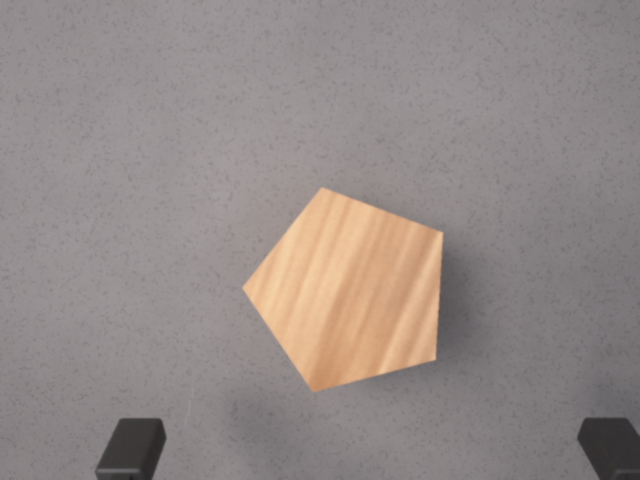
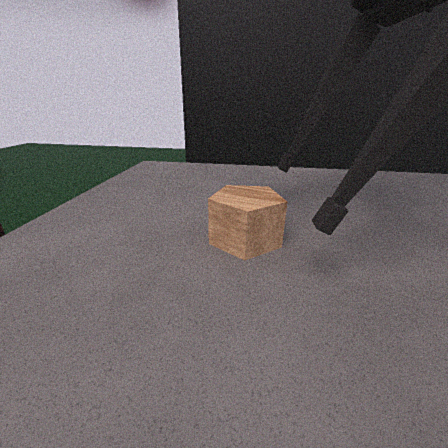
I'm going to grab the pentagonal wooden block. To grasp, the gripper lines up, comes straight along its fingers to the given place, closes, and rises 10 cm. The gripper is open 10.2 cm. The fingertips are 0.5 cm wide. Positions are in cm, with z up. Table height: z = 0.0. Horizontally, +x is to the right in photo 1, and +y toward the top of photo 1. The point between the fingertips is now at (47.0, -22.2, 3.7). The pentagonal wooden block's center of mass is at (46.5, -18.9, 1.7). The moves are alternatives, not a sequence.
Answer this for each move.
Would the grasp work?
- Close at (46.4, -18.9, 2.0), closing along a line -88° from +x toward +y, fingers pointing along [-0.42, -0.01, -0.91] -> Yes.
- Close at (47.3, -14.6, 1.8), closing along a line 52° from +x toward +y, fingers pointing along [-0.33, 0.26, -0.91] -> No.
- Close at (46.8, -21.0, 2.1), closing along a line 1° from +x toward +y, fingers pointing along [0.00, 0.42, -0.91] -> No.
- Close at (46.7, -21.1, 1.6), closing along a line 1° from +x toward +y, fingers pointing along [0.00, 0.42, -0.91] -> No.
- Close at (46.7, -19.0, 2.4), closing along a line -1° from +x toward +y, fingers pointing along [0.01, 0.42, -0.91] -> Yes.
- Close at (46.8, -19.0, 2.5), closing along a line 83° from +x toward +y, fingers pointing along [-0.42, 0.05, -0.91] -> Yes.
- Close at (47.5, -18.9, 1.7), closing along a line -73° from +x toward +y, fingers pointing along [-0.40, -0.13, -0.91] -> Yes.
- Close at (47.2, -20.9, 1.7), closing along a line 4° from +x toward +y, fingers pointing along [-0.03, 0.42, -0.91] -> No.
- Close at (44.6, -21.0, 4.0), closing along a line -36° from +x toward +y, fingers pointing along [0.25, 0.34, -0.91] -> No.
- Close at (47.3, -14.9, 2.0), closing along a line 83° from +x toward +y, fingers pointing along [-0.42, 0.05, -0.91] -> No.
